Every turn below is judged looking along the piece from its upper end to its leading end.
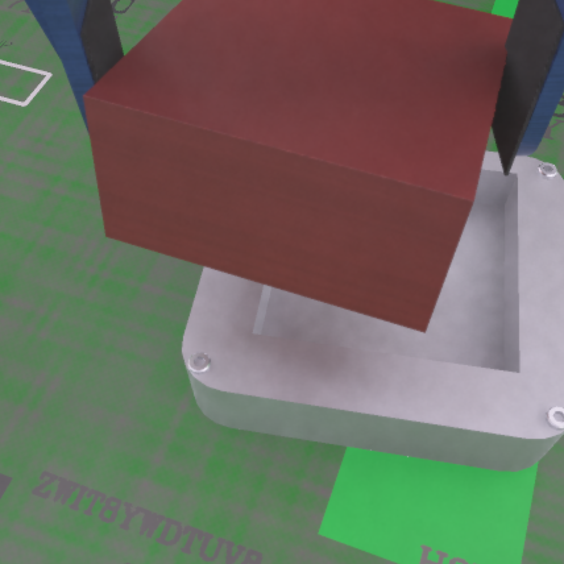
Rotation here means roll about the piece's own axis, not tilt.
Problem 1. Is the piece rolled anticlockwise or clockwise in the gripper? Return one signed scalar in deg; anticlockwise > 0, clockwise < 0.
-20
